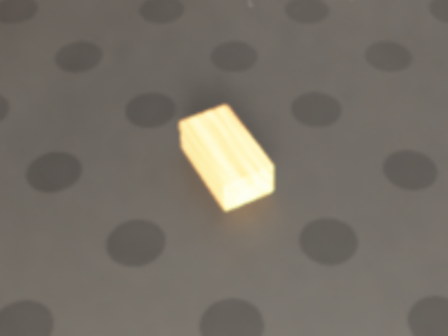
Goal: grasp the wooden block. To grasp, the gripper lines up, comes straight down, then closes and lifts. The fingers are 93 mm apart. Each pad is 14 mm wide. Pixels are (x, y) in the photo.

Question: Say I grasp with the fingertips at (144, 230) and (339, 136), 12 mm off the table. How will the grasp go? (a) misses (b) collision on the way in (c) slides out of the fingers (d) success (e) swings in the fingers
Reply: d
